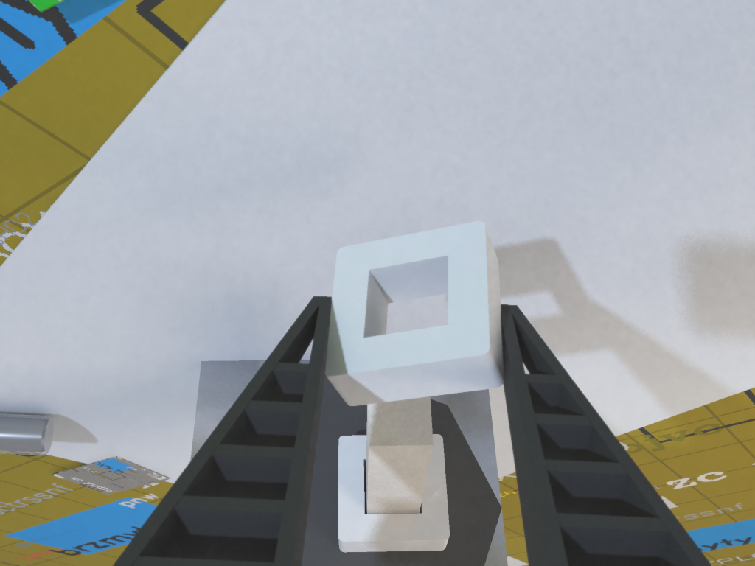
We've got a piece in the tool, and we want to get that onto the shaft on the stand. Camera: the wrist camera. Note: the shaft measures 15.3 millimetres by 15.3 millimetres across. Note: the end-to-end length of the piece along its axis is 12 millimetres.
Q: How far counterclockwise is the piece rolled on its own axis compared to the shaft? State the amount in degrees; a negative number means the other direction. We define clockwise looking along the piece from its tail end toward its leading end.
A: -4
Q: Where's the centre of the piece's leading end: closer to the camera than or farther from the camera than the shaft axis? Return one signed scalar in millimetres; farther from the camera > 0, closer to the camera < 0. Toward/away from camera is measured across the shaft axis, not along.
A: 3
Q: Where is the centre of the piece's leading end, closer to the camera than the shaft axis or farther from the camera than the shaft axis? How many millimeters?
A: Farther, 3 mm
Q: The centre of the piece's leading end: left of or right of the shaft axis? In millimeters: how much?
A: Right, 3 mm
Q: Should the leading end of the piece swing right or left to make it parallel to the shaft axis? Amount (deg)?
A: Left, 21 degrees
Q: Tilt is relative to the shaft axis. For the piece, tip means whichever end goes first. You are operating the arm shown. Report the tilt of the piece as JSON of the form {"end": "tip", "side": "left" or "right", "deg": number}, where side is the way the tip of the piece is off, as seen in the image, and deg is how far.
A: {"end": "tip", "side": "right", "deg": 21}
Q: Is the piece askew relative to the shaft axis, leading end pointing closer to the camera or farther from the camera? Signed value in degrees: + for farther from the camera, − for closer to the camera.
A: -3
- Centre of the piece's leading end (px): (424, 329)
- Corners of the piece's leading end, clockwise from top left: (357, 281), (498, 256), (505, 387), (345, 407)
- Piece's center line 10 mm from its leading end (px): (409, 301)
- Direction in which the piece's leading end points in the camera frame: [0.34, 0.60, 0.73]
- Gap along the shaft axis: 37 mm
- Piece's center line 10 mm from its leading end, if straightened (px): (428, 304)
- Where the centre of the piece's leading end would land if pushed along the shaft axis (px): (414, 404)
